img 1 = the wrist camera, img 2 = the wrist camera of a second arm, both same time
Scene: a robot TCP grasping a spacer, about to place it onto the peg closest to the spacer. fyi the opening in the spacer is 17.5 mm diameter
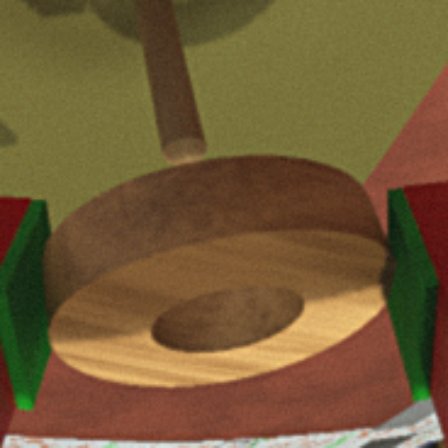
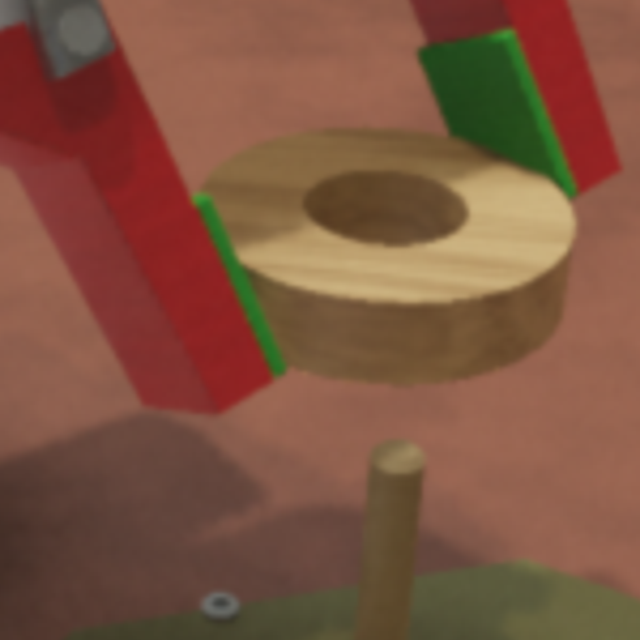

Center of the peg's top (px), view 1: (186, 157)
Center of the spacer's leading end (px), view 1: (211, 252)
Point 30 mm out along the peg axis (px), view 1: (233, 351)
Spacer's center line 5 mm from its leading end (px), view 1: (219, 287)
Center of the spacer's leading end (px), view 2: (381, 287)
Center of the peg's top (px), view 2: (398, 449)
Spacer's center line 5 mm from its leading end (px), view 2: (383, 246)
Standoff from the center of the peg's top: 18 mm
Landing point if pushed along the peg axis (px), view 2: (370, 429)
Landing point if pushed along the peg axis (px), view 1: (184, 136)
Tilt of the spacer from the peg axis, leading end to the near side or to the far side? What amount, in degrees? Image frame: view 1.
0 degrees
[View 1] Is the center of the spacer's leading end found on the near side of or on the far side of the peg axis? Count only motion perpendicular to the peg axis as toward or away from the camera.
Near side
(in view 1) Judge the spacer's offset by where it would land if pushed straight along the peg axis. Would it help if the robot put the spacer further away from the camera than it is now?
Yes
